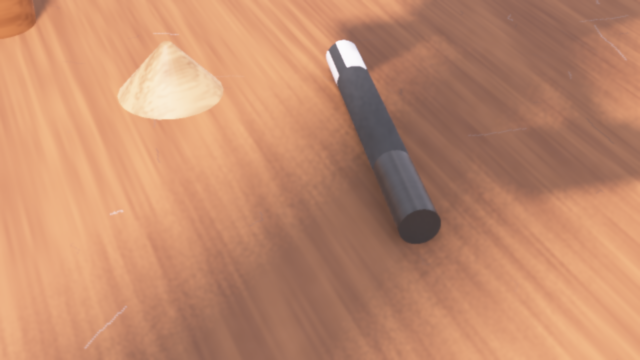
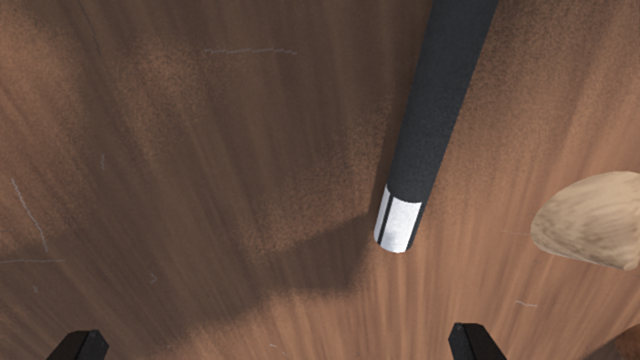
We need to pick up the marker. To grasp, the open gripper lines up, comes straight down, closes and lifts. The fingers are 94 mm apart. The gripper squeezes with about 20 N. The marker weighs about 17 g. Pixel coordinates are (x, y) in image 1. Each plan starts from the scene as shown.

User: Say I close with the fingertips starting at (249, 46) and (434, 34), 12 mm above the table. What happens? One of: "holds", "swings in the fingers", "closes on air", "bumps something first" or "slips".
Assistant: closes on air

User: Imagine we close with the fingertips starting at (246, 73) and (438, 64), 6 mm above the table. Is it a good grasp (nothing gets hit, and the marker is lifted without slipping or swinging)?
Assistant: Yes.

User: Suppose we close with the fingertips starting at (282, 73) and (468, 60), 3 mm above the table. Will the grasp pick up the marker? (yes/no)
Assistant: yes

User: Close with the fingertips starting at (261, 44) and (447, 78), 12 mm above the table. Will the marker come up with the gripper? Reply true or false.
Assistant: false

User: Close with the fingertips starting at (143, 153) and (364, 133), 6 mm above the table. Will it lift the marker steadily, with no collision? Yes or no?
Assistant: No

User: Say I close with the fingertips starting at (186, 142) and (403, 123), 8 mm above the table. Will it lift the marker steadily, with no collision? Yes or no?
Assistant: Yes
